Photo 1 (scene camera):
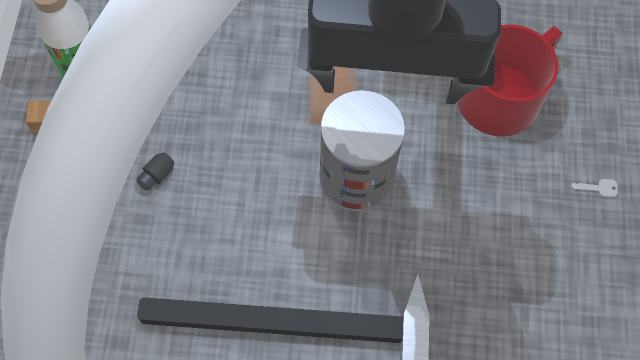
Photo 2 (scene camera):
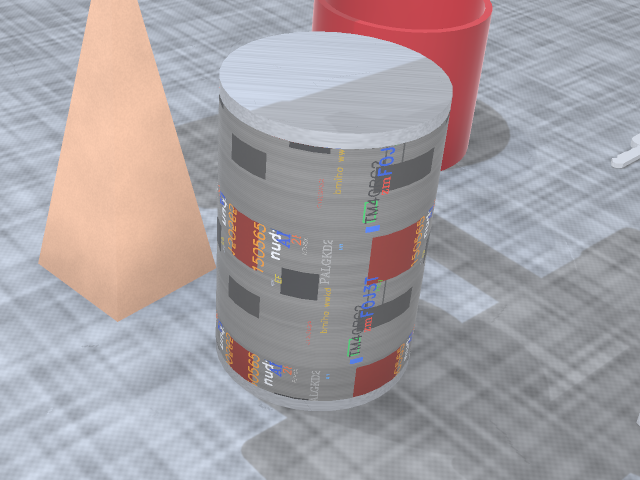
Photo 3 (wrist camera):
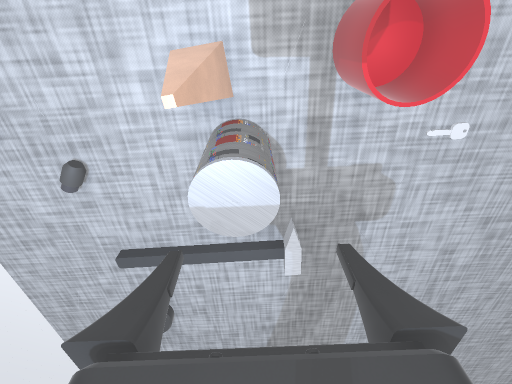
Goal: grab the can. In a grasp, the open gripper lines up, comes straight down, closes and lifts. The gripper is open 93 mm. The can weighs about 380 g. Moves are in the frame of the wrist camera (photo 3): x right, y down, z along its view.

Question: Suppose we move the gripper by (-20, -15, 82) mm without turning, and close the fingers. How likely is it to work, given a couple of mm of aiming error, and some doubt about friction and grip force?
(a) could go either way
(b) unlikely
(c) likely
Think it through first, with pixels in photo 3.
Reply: Open fingertips: (187, 216) and (287, 212)
Their height above the table: 89 mm
Way in: clear.
The fingers overlap it by 21 mm from their tips.
They meet a corner or a slope.
That's too steep for friction to hold.
Answer: b

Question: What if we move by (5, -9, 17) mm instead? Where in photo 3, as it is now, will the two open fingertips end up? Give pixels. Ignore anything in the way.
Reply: (198, 233) and (336, 228)

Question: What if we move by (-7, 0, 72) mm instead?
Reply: (198, 234) and (302, 229)

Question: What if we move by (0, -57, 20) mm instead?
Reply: (191, 163) and (327, 157)

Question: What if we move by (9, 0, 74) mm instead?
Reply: (216, 233) and (319, 229)
